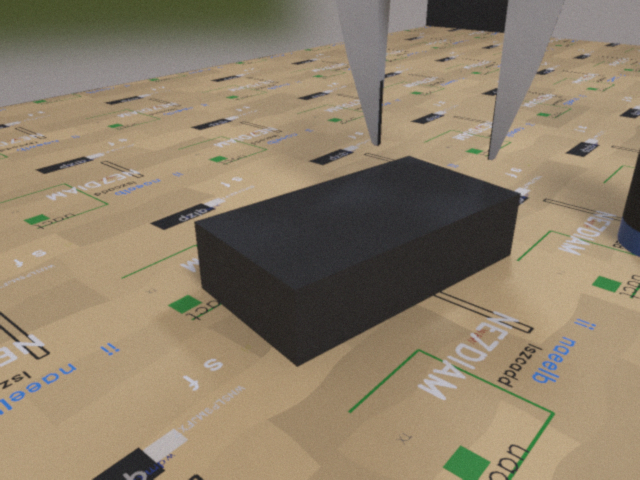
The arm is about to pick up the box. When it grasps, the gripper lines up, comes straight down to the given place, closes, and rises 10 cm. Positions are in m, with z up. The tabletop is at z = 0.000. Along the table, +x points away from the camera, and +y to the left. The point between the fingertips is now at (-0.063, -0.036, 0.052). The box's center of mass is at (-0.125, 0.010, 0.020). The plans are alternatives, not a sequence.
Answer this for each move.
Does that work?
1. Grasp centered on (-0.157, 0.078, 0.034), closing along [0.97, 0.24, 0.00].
No
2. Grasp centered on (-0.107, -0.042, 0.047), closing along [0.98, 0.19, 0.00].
No
